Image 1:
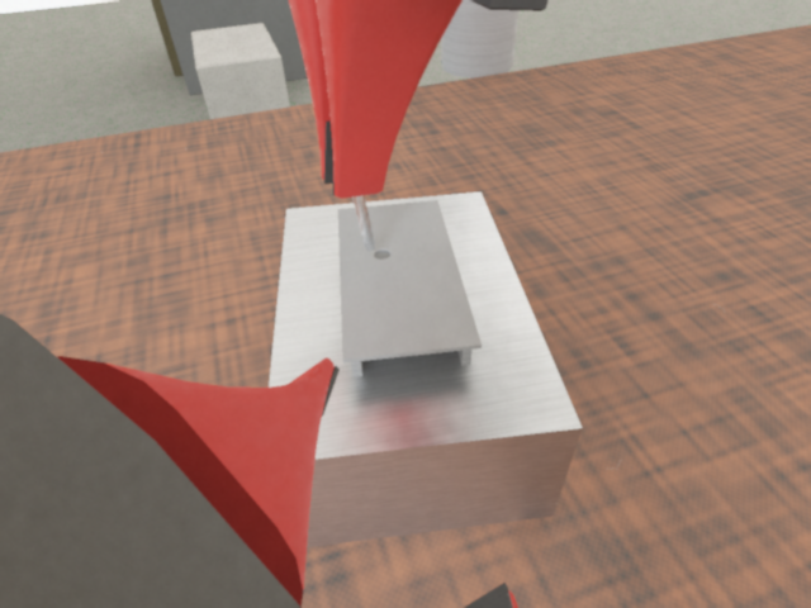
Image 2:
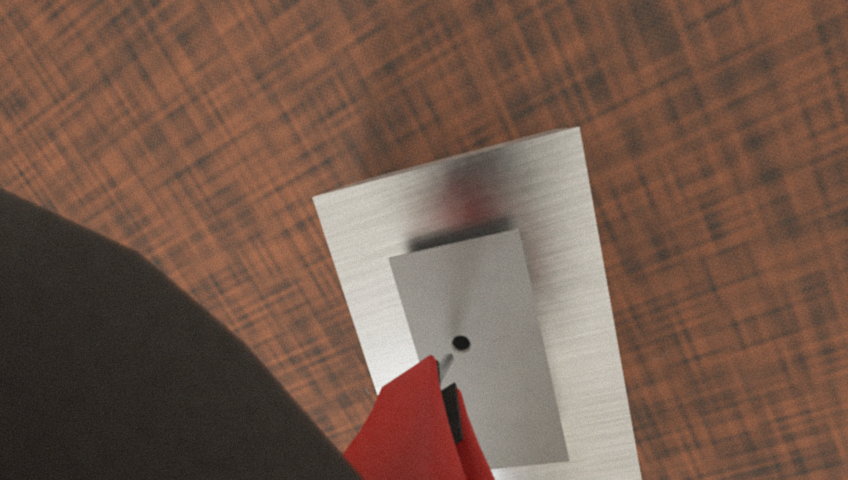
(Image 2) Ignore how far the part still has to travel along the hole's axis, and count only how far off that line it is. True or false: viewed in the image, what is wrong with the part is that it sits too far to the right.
False
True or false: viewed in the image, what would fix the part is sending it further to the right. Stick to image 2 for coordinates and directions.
True
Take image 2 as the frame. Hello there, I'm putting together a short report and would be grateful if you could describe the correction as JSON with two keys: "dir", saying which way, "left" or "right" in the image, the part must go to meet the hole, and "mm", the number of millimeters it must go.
{"dir": "right", "mm": 3.0}
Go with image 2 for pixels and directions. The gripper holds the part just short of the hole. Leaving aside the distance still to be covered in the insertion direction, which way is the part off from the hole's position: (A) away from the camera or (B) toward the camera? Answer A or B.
A
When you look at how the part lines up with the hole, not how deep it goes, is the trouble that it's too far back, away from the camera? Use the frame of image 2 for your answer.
Yes
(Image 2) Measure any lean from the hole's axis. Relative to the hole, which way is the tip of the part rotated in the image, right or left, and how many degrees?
Right, 10.1 degrees
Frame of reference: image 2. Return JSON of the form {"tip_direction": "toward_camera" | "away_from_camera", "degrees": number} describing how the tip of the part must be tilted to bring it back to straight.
{"tip_direction": "toward_camera", "degrees": 6.3}
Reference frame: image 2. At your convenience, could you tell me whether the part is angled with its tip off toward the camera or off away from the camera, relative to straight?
Away
